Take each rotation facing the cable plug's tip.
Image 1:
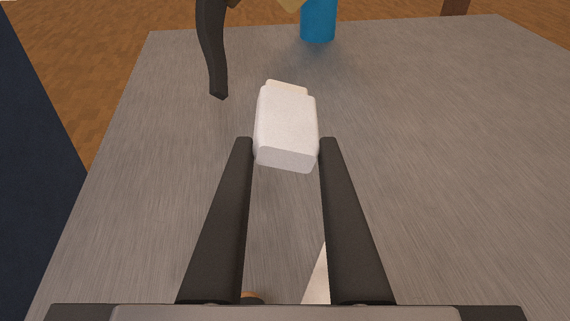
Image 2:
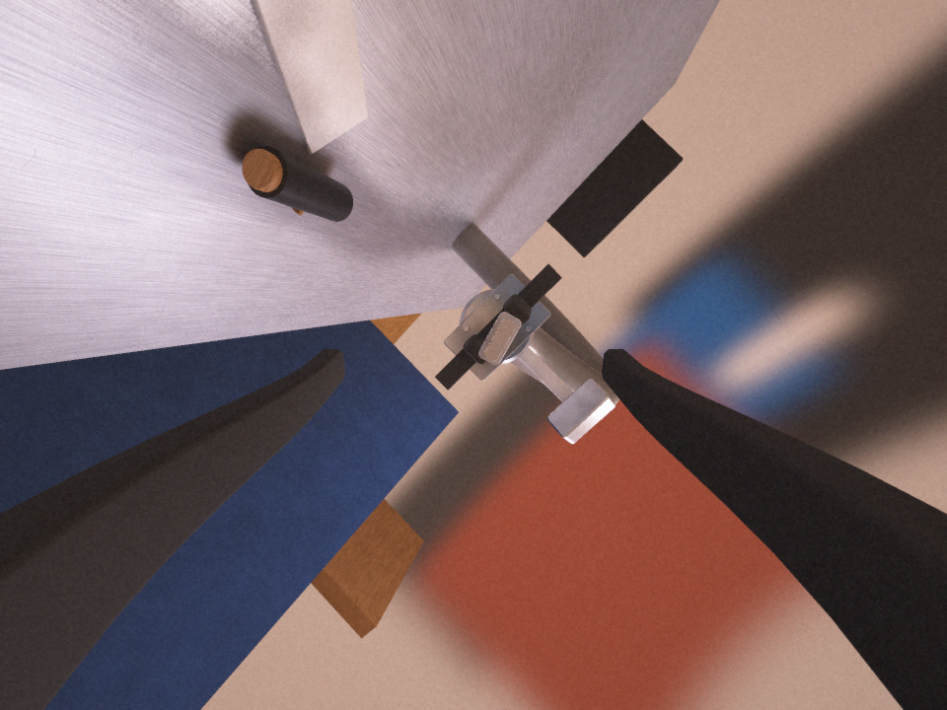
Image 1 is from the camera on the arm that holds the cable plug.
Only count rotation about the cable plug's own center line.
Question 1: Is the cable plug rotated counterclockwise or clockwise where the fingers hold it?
counterclockwise
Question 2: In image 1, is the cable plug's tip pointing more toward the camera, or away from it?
away
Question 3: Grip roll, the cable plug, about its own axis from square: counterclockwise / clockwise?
counterclockwise
